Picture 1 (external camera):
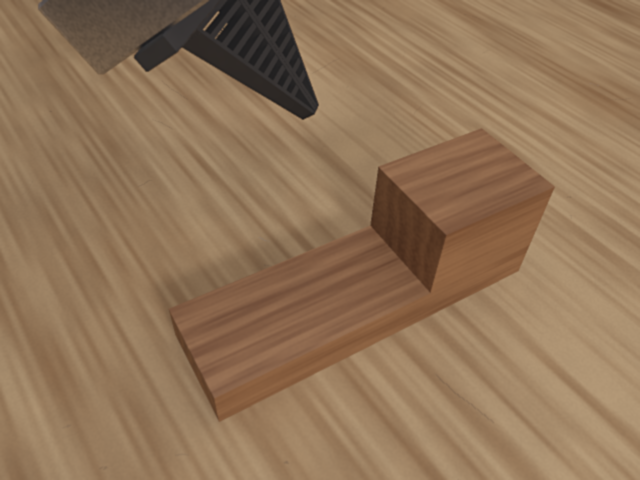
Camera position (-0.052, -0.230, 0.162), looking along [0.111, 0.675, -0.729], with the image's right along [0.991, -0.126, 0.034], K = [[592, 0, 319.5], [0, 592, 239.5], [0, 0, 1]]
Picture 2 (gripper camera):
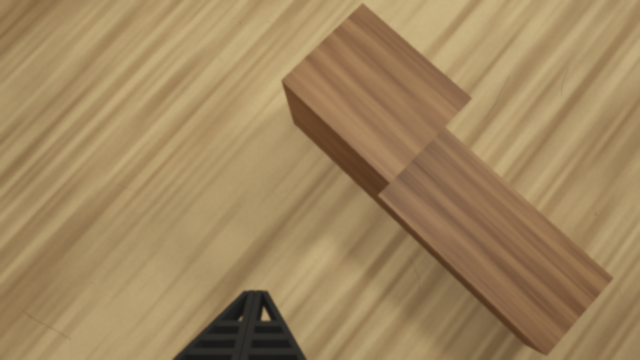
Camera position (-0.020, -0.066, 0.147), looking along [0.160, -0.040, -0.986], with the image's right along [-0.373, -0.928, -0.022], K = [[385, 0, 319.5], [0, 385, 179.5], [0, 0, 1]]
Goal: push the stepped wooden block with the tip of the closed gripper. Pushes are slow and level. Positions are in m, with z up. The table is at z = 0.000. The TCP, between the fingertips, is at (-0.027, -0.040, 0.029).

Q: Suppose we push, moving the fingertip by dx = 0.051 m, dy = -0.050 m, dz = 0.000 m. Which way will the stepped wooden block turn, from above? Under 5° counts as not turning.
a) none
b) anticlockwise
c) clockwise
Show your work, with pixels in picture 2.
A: The push goes from (256, 297) to (346, 85).
In picture 2, it goes mostly up.
The center of mass is at (412, 159). Projected to the push's height, it's at (422, 150).
The push's line passes left of the center of mass.
Pushing up, left of the center of mass, turns it clockwise.
Answer: c

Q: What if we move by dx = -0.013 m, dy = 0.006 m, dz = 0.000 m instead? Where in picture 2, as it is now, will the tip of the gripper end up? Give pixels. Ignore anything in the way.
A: (251, 349)

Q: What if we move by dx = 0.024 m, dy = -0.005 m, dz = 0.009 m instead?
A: (237, 213)

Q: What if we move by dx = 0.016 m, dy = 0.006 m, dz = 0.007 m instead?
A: (211, 254)
